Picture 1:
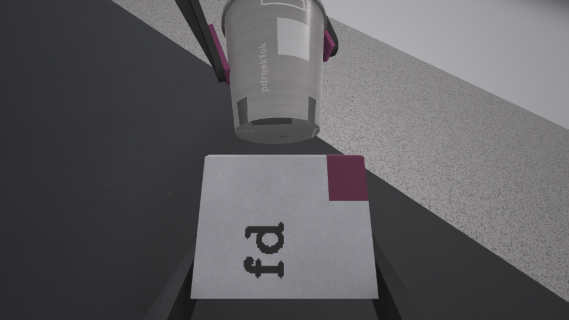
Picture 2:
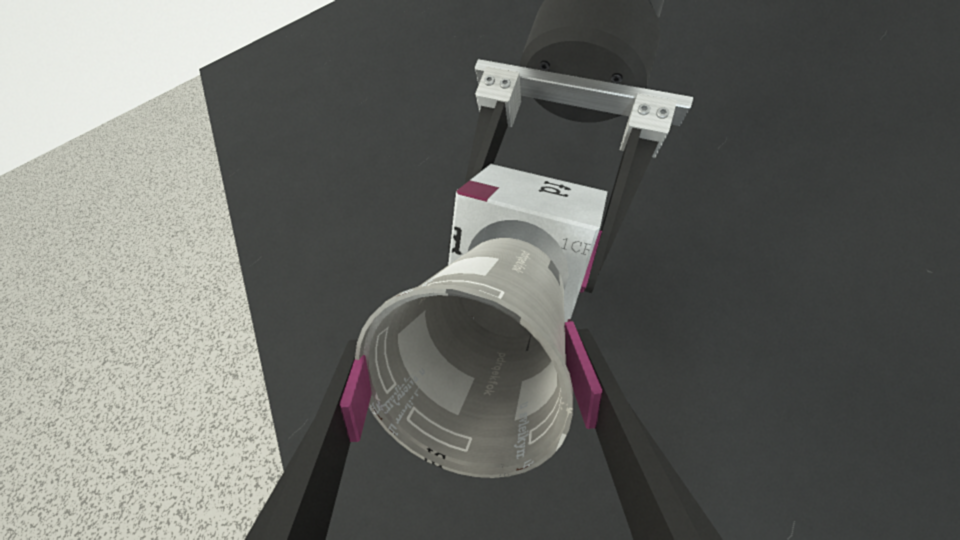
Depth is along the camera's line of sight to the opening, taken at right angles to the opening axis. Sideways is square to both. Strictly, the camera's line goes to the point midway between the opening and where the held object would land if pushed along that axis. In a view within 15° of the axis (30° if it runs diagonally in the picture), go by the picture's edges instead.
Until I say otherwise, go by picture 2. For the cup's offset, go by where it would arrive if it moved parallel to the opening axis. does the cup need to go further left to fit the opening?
yes
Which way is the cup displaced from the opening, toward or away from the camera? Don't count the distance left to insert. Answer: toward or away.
toward
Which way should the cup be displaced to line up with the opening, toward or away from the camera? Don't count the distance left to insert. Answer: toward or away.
away
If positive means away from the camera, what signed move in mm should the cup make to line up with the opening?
+1.7 mm
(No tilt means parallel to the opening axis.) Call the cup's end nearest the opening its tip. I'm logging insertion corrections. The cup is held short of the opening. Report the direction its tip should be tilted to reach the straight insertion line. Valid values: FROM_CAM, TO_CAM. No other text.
TO_CAM
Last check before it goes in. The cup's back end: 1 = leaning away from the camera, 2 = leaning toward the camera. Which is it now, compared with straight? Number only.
2
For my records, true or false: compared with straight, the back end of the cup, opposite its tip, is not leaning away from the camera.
True
